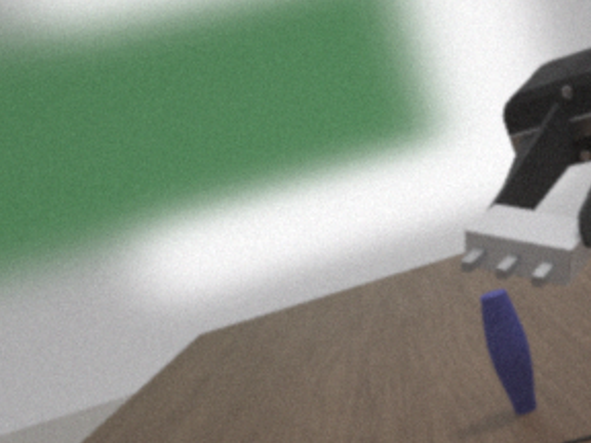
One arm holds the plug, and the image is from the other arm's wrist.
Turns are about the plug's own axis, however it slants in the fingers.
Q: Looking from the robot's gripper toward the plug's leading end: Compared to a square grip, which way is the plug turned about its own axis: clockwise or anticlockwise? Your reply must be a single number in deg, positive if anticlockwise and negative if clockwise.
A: 20
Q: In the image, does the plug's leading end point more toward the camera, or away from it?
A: toward
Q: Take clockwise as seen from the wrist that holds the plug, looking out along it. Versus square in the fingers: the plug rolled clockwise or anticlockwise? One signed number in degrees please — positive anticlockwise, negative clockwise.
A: 20
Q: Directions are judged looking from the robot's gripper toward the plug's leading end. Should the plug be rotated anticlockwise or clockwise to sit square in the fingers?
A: clockwise
